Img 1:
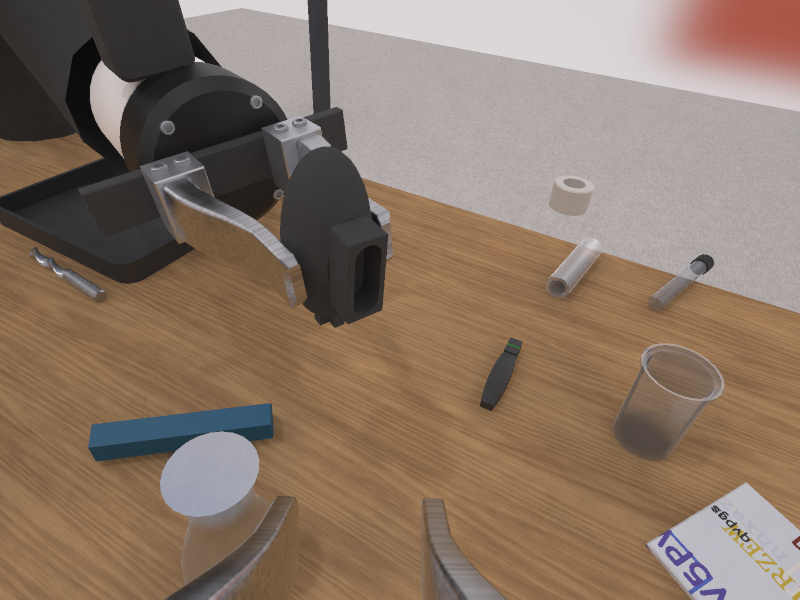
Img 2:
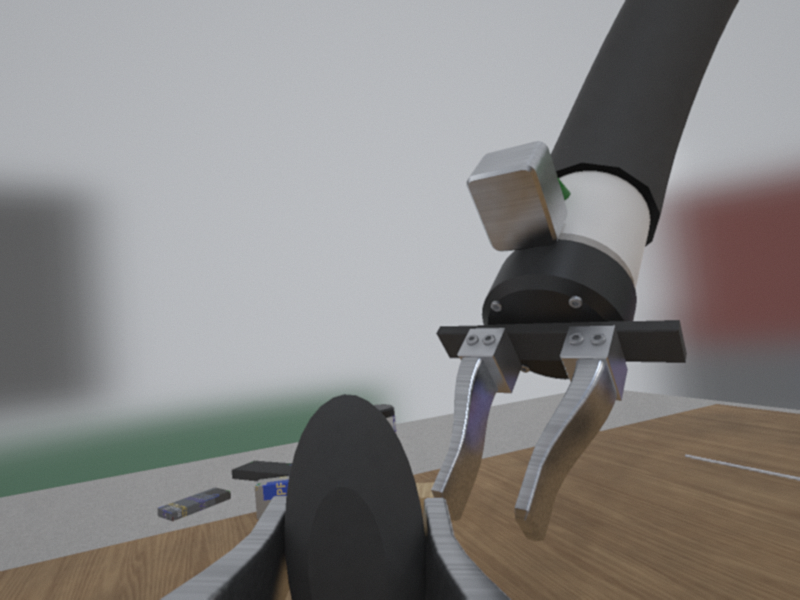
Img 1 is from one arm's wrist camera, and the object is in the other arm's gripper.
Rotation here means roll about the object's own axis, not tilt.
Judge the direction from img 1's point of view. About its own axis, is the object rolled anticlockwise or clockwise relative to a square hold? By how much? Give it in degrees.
6 deg clockwise

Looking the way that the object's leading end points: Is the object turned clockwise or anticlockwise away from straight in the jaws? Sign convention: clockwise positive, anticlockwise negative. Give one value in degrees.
-6

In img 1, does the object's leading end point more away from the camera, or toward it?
toward

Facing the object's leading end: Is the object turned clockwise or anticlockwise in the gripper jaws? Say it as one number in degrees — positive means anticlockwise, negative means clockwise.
-6

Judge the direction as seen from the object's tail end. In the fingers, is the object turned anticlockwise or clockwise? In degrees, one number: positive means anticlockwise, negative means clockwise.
+6
